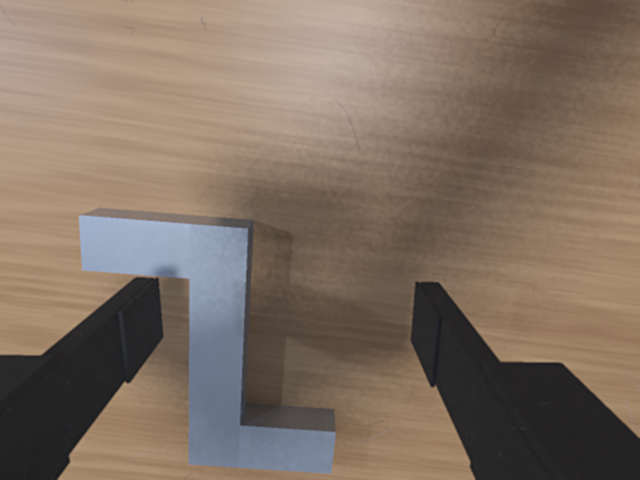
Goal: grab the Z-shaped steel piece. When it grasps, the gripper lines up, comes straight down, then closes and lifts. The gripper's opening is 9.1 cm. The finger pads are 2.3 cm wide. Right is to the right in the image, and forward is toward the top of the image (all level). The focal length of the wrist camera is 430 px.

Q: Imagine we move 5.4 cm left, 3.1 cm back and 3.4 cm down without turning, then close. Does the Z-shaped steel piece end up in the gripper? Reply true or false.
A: true

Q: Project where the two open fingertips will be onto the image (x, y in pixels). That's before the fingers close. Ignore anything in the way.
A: (74, 341) and (274, 344)

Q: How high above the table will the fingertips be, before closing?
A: 1.2 cm

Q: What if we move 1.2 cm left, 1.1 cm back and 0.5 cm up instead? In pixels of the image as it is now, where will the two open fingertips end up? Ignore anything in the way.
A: (125, 341) and (380, 345)

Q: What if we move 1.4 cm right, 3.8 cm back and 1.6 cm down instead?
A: (215, 376) and (431, 379)
